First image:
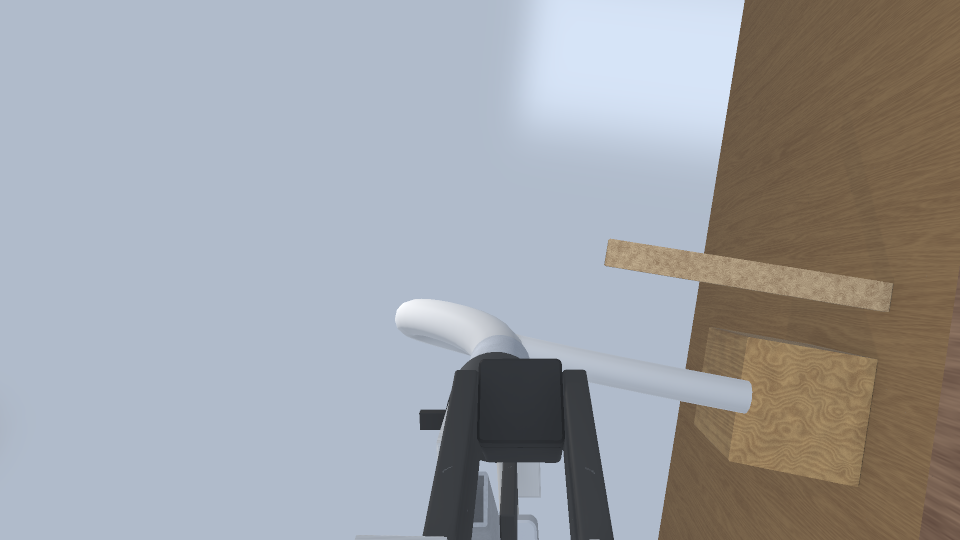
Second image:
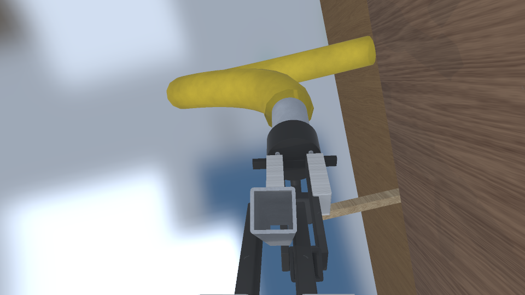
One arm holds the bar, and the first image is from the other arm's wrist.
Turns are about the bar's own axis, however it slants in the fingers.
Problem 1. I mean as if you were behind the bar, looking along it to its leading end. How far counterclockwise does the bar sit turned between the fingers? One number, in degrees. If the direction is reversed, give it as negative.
0.0
